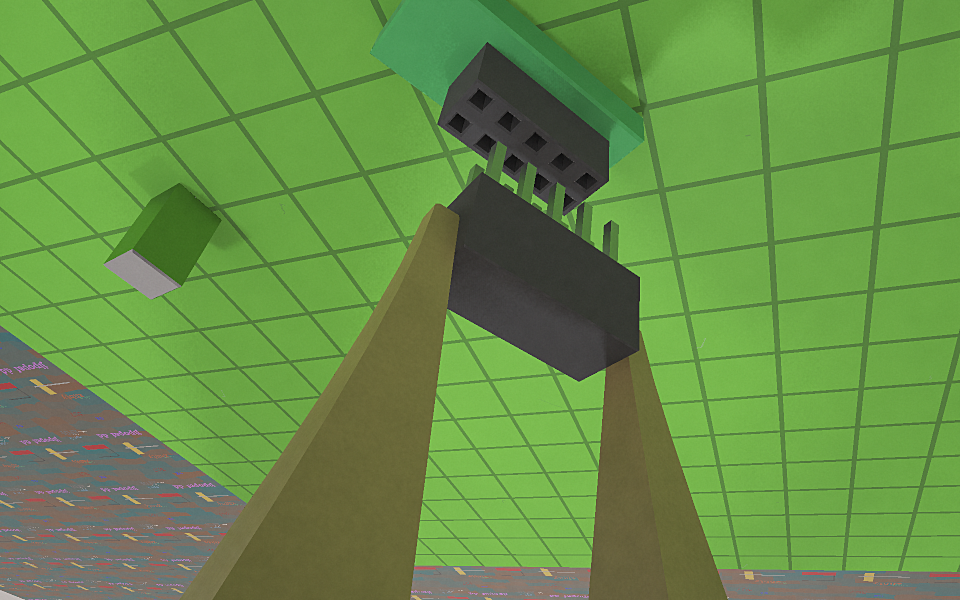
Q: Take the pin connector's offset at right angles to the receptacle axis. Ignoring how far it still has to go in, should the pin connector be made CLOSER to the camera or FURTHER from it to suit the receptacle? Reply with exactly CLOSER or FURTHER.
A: CLOSER

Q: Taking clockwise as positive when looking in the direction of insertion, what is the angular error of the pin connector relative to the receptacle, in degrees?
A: -2°

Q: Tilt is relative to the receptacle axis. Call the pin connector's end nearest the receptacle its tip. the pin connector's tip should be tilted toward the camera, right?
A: no

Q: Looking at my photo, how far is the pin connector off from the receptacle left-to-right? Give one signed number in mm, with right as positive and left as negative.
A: +6.1 mm

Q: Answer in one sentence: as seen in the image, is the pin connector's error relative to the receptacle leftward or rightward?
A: Its error is rightward.

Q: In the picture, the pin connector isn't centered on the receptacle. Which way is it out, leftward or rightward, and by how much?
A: Rightward, 6.1 mm
